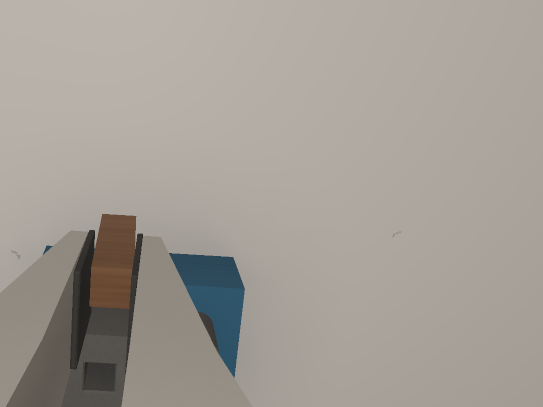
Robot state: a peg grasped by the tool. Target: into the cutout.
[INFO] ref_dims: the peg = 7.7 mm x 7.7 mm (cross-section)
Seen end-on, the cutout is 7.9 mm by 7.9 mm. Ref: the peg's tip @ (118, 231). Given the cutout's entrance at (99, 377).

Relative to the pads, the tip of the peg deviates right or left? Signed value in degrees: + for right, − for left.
-2
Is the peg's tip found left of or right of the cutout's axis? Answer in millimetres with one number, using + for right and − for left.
0.3
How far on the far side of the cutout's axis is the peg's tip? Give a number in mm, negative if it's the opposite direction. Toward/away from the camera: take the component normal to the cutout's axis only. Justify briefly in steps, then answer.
Tip at (118, 231), cutout at (99, 377)
Gap along the axis ≈ 8.7 mm
Pushed straight in, it lands at (119, 220)
Its miss has a component of 158.8 px towards the camera
Scale that way ≈ 3.72 px/mm
Offset = 158.8 / 3.72 = 42.7 mm
Answer: -42.7
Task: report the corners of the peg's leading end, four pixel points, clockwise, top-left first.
(102, 213), (136, 215), (134, 248), (100, 246)
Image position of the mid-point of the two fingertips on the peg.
(113, 273)
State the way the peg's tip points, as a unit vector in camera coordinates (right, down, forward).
[-0.01, -0.30, 0.96]
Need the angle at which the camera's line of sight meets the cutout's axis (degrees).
30°
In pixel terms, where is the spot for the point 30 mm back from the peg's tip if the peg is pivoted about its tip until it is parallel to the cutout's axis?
(112, 279)
